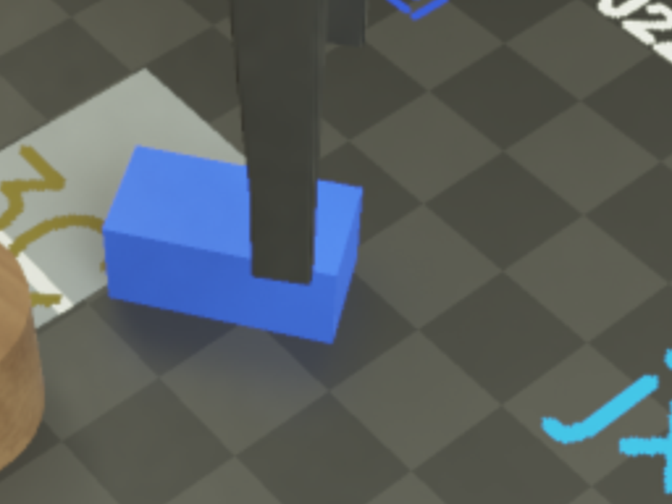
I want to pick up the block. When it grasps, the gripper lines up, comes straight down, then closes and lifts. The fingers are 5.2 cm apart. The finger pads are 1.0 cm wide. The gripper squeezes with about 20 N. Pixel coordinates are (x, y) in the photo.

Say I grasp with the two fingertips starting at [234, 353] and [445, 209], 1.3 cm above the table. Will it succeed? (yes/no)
no
